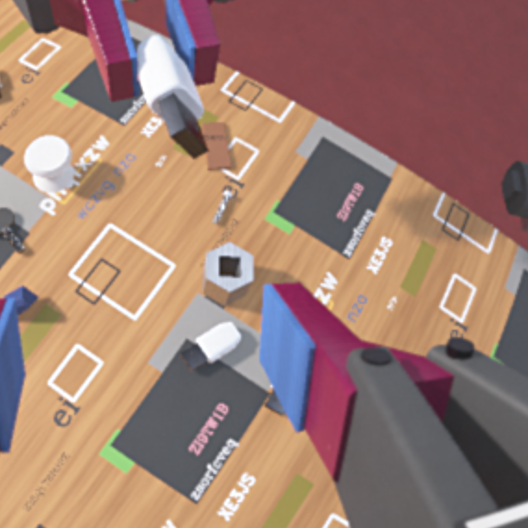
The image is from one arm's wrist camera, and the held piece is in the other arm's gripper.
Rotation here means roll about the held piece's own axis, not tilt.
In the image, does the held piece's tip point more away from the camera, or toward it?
toward

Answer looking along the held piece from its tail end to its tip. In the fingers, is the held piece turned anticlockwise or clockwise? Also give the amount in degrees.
clockwise, 29.8°

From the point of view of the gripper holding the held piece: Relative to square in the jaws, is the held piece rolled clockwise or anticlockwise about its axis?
clockwise

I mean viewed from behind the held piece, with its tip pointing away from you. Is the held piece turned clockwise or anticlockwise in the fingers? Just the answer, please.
clockwise

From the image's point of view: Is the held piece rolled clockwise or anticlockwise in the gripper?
anticlockwise
